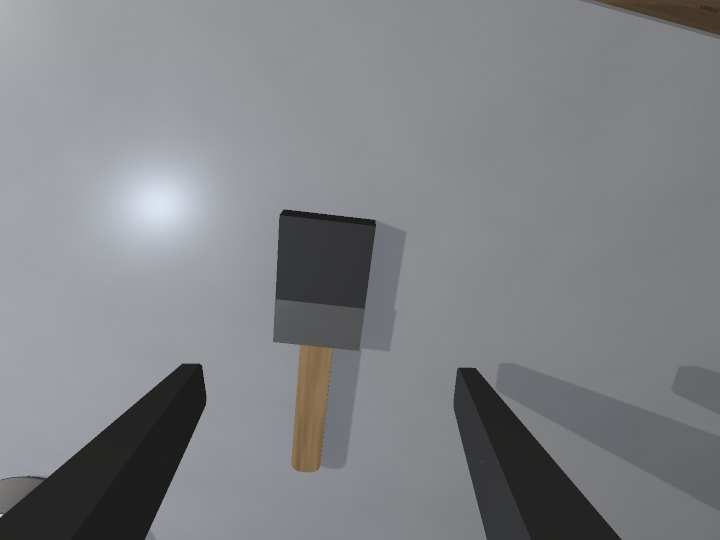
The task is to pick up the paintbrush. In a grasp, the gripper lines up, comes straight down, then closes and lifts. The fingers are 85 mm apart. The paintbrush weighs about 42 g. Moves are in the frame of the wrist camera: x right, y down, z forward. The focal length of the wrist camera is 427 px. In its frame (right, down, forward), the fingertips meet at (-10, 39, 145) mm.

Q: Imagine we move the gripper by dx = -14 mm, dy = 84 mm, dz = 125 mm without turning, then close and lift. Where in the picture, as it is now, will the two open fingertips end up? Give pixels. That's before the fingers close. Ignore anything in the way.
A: (254, 462) and (388, 464)

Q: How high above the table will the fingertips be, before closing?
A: 9 mm

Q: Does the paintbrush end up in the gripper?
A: Yes

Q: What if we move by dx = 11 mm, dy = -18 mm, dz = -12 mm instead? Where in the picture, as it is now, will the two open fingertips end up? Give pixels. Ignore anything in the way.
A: (226, 335) and (499, 339)

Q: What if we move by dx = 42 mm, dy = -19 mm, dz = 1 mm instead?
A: (329, 326) and (577, 330)
